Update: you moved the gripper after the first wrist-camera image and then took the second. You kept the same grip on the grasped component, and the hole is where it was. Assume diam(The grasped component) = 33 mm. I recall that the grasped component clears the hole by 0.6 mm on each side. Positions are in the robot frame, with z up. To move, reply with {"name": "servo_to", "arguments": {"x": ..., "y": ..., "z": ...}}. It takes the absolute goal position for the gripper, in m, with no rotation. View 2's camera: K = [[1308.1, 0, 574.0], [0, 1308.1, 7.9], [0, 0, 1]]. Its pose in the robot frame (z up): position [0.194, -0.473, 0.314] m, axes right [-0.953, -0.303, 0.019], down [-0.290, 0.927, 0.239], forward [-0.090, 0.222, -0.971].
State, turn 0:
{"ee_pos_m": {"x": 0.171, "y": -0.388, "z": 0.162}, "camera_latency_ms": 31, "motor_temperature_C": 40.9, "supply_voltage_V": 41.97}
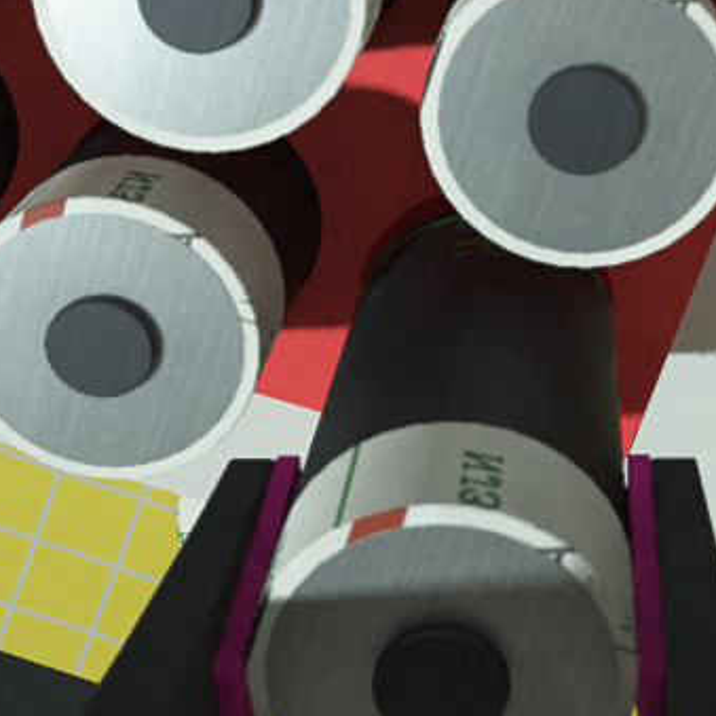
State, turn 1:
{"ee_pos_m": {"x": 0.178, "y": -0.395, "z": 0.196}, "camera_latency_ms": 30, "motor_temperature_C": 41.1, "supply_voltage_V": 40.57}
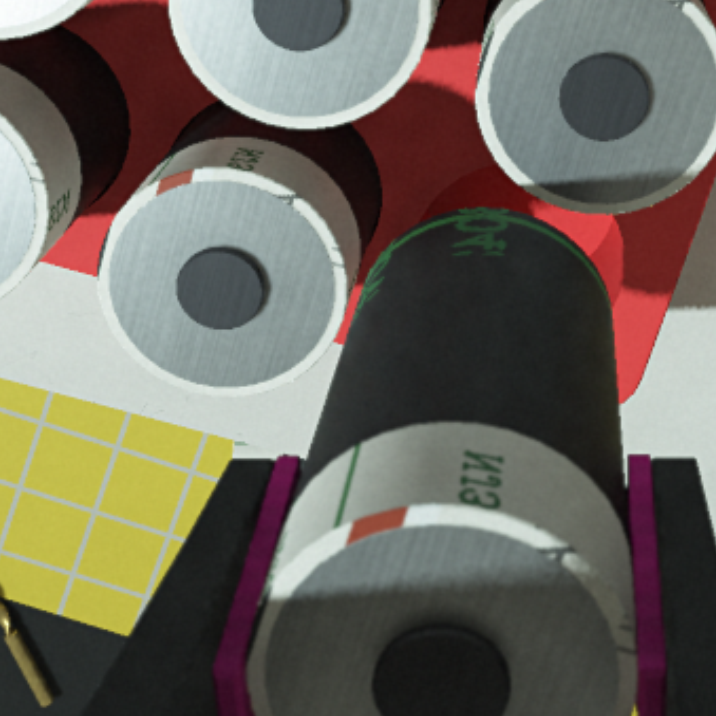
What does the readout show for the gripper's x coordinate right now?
0.178 m
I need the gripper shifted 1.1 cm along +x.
{"name": "servo_to", "arguments": {"x": 0.189, "y": -0.395, "z": 0.196}}
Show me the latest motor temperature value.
41.1 C
